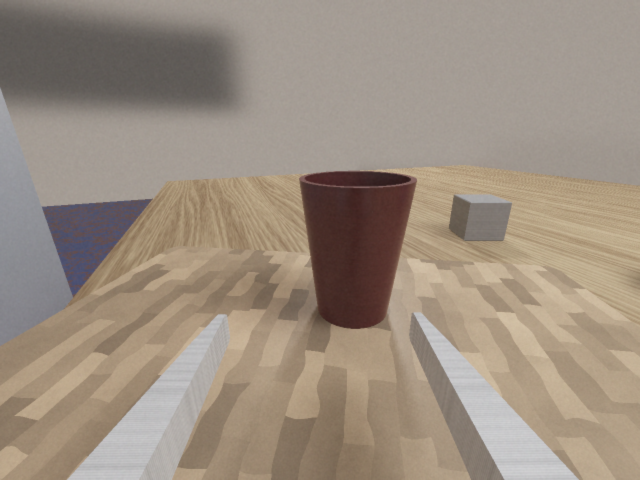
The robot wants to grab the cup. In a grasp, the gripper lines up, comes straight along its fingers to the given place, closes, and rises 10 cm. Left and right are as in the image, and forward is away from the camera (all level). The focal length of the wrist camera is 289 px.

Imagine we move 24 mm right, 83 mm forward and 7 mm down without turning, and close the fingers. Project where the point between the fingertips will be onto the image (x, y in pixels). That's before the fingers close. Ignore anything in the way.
[353, 259]

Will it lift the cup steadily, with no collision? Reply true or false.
true
